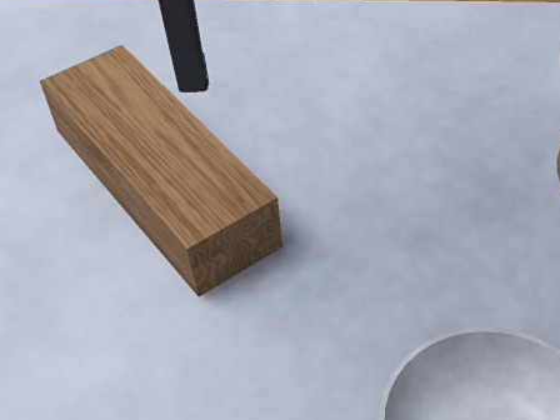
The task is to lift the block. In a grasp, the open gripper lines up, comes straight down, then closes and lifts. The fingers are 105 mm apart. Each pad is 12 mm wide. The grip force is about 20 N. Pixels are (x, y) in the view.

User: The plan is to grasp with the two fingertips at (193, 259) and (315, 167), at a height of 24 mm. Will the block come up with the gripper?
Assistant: No.
